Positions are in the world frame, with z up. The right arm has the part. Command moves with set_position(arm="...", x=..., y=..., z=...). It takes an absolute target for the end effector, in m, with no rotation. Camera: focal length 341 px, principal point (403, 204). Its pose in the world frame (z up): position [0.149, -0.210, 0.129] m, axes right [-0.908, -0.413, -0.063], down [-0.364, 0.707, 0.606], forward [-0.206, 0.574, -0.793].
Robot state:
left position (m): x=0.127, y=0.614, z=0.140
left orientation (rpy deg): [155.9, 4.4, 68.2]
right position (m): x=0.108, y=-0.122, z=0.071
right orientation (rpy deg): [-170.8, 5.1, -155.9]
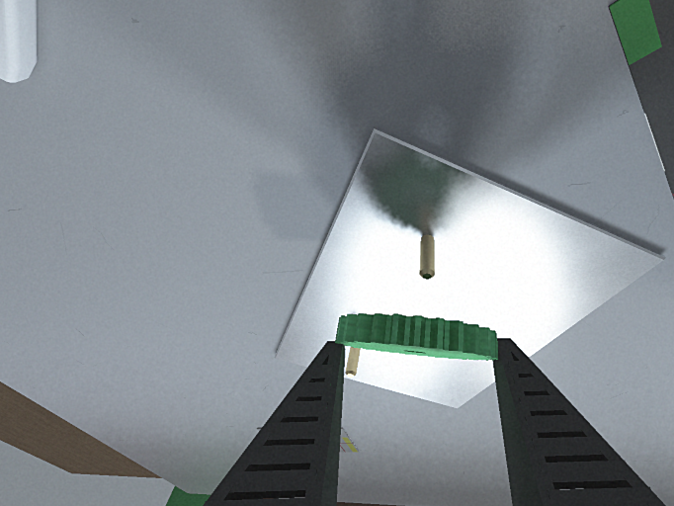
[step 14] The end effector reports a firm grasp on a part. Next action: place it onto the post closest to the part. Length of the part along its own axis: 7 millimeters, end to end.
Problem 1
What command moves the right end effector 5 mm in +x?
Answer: set_position(arm="right", x=0.113, y=-0.122, z=0.071)
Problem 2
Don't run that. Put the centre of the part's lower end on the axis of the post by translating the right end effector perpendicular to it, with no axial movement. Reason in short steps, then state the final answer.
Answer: Now at x=0.108, y=-0.122, z=0.071
Move by x=0.001, y=-0.008, z=0.000
x: 0.108 + 0.001 = 0.109
y: -0.122 - 0.008 = -0.130
z: 0.071 + 0.000 = 0.071
Final answer: set_position(arm="right", x=0.109, y=-0.130, z=0.071)
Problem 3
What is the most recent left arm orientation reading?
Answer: [155.9, 4.4, 68.2]
